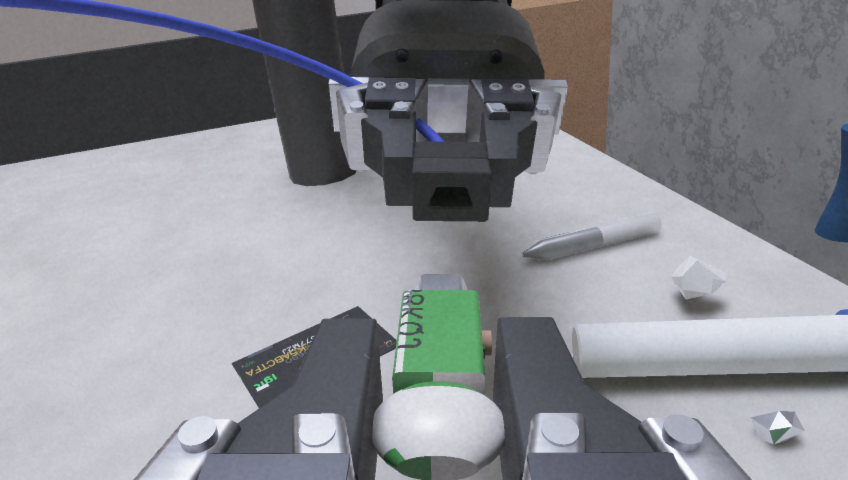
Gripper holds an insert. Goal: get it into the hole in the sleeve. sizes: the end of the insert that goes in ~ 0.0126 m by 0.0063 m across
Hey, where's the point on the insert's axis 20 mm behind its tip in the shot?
[439, 347]
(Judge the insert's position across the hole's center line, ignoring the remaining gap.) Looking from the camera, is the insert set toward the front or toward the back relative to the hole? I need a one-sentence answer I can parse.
It is set toward the front.
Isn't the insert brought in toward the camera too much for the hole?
Yes
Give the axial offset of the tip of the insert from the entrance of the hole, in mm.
49.8
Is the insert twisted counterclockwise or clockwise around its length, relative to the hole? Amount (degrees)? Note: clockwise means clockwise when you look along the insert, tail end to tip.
2 degrees counterclockwise
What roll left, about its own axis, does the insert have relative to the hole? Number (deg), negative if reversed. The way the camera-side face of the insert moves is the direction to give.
2
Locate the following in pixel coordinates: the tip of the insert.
[441, 285]
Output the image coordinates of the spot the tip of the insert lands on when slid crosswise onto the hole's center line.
[457, 302]
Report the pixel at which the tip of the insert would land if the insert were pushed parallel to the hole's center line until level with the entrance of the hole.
[438, 183]
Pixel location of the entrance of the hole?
[451, 197]
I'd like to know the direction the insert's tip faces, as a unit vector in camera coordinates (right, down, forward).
[0.04, -0.50, 0.86]
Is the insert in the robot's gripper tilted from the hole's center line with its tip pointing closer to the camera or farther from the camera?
farther
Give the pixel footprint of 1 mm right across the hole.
3.4
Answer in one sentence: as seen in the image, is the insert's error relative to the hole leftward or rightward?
Its error is leftward.
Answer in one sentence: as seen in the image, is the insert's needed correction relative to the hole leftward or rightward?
Its needed correction is rightward.
